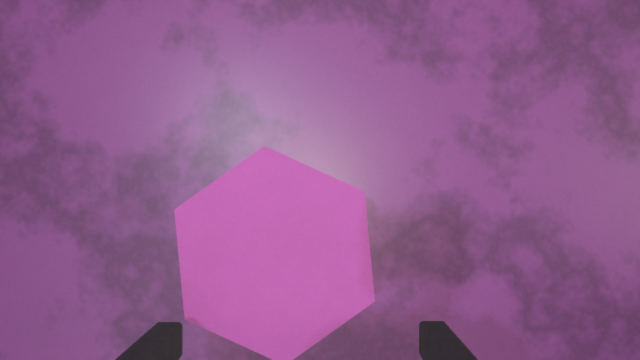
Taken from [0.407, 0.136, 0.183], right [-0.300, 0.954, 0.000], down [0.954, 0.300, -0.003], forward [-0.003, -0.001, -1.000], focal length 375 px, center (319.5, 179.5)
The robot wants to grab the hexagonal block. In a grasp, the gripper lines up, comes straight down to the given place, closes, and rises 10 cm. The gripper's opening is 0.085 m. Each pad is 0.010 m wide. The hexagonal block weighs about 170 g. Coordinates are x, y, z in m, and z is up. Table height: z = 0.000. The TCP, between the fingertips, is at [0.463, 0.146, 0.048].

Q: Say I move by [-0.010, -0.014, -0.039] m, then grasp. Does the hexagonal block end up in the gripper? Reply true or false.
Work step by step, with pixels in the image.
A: Open fingertips: [190, 273] and [373, 273]
Their height above the table: 0.010 m
Way in: clear.
The fingers overlap it by 0.030 m from their tips.
Width at the pads: 0.073 m
Once gripped, the pads press on it head-on.
Weight: about 170 g
Center of mass: [280, 246], 0.015 m horizontally from the middle of where it's gripped
The pads can hold that.
Answer: true
